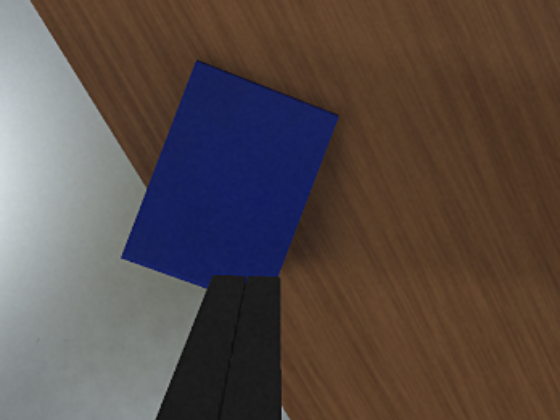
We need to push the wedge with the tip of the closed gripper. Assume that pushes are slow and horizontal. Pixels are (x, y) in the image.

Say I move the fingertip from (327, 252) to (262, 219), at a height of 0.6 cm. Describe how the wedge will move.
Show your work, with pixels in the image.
In the image, it goes mostly left.
The center of mass is at (223, 204). Projected to the push's height, it's at (224, 200).
The push's line passes through the center of mass.
Pushing left, through the center of mass, slides it with almost no turn.
Answer: It slides along with almost no turn.
